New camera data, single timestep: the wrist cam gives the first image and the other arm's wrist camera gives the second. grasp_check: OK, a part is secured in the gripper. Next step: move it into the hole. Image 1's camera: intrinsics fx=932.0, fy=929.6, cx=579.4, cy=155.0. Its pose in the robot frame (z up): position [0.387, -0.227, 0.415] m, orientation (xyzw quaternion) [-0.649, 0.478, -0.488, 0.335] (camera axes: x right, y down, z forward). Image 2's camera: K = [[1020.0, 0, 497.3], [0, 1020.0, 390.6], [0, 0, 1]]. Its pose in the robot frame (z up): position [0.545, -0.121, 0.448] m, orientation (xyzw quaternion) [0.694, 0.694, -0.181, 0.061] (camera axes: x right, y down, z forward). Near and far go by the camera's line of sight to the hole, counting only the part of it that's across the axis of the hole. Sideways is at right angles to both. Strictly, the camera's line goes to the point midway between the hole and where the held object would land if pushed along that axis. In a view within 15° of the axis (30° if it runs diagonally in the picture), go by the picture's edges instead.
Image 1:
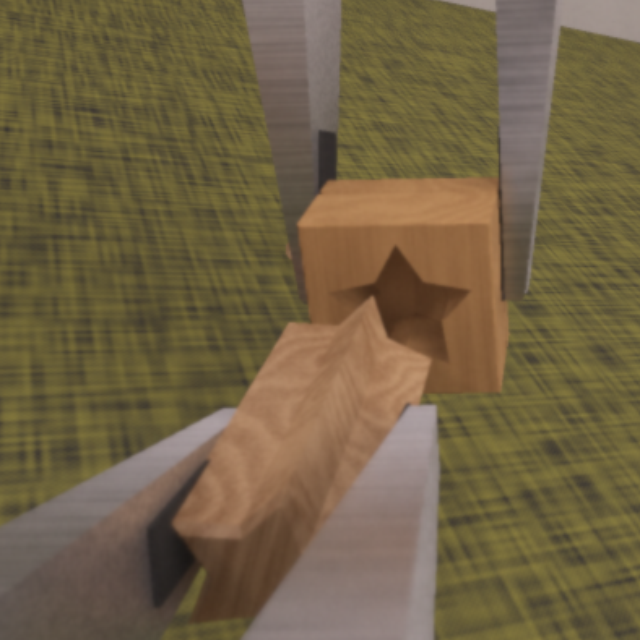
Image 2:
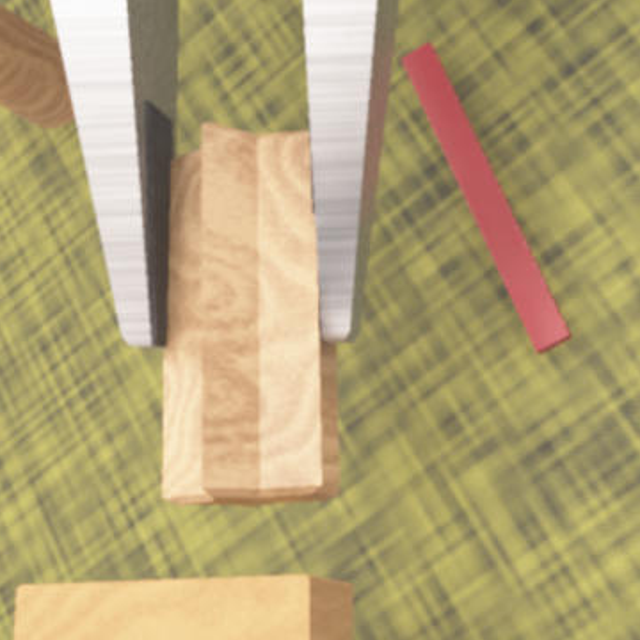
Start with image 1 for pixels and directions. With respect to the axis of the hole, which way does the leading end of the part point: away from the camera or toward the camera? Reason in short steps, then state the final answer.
Leading end at [356, 357]
50 mm back along its center line: [275, 549]
If it were straight, that would be at [271, 560]
The difference has a component of 10.8 px toward the camera
At about 5.91 px/mm, that's 10.8 / 5.91 = 1.8 mm
Its tail end leans asin(1.8 / 50) = 2° that way, so its leading end points away from the camera
Final answer: away
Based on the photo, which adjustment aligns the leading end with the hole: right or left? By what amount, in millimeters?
right, 4.7 mm
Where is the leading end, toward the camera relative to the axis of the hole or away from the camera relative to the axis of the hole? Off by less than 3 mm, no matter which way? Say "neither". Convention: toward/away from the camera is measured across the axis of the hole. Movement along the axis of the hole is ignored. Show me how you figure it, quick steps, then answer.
Image 1: leading end at [356, 357], hole at [401, 312]
Image 2: leading end at [256, 501], hole at [206, 583]
Let g be the gap along the axis, d the offset away from image 1's camera, and s the offset to the right in image 1
s ≈ -4.7 mm
In image 1 it looks 10.3 mm out along the axis: 0.51 g + 0.86 d + 0.02 s = 10.3
In image 2 it looks 11.9 mm out along the axis: 1.0 g - 0.03 d - 0.02 s = 11.9
Solving: g = 12.0 mm, d = 5.0 mm
Final answer: away
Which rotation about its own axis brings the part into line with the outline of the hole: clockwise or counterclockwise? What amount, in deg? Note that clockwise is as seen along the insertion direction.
counterclockwise, 18°
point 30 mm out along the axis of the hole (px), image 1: [368, 402]
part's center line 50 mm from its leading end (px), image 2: [253, 182]
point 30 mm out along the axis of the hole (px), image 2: [211, 379]
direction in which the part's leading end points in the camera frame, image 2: [0.05, 0.98, -0.18]
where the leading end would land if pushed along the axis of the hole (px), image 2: [254, 582]
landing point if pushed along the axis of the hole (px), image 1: [370, 324]
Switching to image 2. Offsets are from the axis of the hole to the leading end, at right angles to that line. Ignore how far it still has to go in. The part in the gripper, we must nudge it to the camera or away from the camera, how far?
To the camera, 1.0 mm.
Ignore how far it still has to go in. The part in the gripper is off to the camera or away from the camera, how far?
Away from the camera, 1.0 mm.
